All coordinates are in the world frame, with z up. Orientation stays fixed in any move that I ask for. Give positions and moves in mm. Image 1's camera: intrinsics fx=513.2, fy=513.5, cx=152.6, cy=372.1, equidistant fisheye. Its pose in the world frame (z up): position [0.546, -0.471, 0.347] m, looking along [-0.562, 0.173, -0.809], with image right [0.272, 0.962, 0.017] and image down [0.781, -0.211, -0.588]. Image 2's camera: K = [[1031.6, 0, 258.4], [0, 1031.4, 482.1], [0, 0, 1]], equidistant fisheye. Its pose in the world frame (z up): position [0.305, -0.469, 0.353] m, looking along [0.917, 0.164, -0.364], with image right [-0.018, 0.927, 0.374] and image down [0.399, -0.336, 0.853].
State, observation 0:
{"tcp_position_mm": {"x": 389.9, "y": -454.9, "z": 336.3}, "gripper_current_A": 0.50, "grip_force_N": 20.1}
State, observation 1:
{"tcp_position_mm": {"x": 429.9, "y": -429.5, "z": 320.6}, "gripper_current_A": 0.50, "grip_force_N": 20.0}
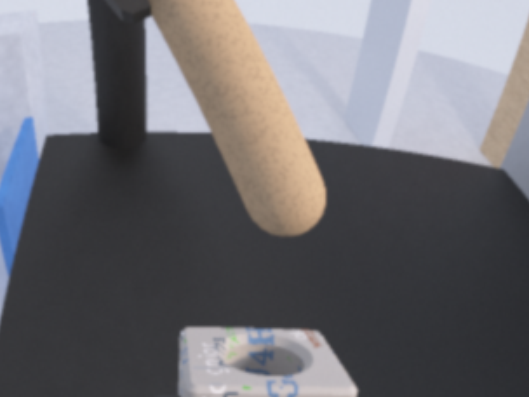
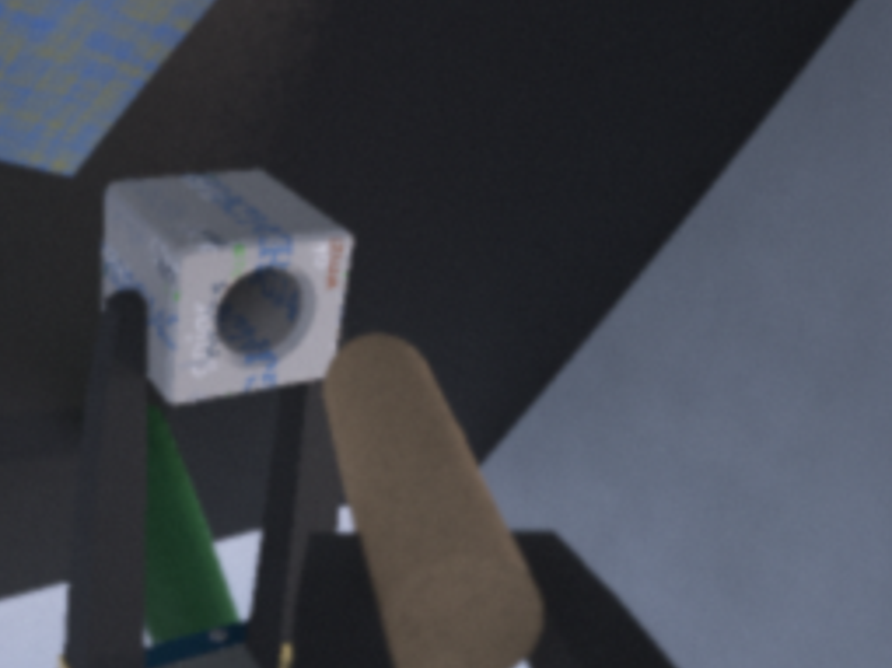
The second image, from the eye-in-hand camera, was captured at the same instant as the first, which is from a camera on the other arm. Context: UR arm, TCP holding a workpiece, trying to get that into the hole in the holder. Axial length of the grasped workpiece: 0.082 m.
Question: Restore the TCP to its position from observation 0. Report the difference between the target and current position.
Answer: {"x": -40.0, "y": -25.4, "z": 15.7}
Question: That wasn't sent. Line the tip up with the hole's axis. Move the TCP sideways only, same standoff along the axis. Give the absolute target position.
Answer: {"x": 430.5, "y": -436.2, "z": 321.8}
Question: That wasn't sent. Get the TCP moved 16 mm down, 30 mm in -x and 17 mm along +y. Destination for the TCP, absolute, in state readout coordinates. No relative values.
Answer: {"x": 399.9, "y": -412.5, "z": 304.6}
